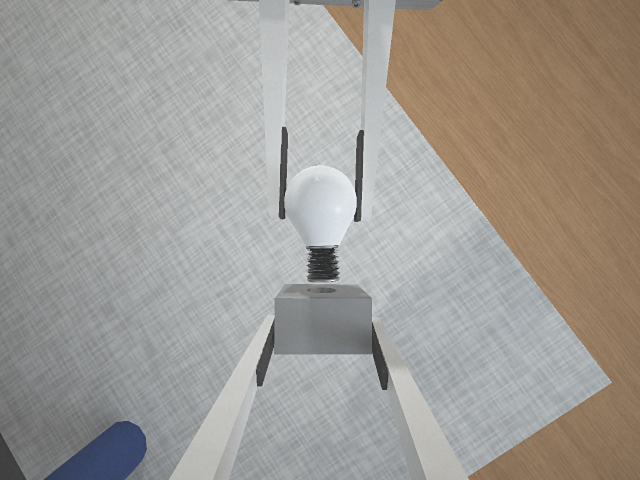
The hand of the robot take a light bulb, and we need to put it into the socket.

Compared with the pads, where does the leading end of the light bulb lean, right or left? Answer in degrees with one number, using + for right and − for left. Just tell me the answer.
4
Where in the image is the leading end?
(323, 280)
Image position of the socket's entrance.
(321, 290)
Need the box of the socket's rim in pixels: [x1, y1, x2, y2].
[306, 287, 337, 293]
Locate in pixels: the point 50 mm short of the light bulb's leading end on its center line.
(319, 178)
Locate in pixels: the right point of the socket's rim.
(337, 290)
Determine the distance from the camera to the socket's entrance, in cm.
14.7 cm
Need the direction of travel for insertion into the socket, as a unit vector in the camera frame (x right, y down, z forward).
[-0.01, 1.00, -0.01]
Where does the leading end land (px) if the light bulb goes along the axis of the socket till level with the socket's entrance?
(323, 298)
